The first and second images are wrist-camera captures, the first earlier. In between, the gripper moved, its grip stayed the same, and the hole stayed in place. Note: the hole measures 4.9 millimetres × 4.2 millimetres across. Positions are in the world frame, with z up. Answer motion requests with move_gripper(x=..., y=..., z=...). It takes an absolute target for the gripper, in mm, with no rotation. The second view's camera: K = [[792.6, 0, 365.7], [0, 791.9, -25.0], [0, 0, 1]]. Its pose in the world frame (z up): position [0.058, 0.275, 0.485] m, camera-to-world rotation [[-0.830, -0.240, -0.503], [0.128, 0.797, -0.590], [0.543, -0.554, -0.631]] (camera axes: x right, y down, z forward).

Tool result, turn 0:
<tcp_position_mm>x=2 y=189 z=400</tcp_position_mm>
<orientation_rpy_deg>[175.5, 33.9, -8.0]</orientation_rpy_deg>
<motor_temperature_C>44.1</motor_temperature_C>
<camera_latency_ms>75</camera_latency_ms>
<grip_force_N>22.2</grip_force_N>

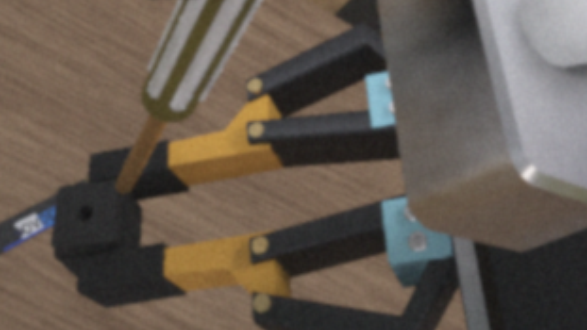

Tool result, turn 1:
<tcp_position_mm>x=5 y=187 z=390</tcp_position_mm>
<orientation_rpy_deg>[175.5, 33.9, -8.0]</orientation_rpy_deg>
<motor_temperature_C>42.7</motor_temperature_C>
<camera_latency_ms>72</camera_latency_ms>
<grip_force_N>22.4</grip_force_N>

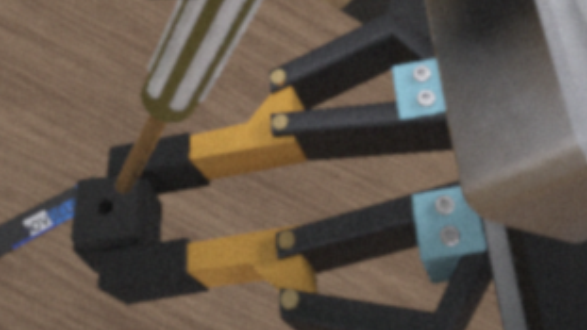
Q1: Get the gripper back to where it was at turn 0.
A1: move_gripper(x=2, y=189, z=400)
